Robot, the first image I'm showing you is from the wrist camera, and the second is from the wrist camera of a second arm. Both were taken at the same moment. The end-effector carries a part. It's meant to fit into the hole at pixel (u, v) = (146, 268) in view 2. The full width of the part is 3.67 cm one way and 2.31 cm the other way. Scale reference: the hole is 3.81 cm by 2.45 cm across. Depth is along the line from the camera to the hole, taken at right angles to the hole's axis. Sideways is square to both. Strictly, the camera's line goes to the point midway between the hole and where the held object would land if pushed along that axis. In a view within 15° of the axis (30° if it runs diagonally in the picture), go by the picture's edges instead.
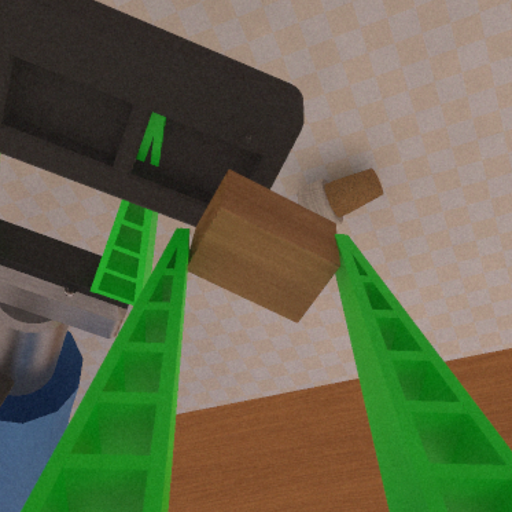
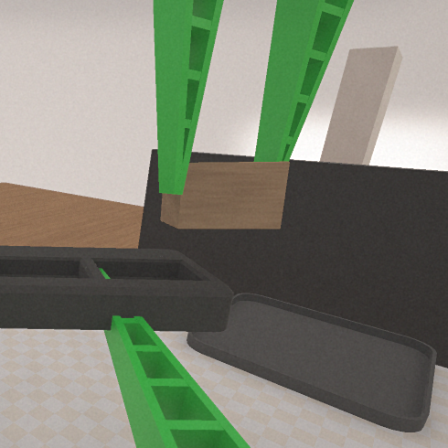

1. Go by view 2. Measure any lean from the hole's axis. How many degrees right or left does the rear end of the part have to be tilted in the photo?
4° right.

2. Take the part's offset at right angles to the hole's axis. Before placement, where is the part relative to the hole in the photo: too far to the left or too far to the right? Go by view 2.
It's too far to the right.

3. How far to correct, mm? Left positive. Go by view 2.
22.9 mm

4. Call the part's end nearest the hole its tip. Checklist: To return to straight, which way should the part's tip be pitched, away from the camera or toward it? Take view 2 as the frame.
The tip should be pitched 3° away from the camera.

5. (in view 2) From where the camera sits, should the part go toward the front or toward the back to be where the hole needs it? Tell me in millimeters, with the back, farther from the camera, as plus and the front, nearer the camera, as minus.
-11.2 mm
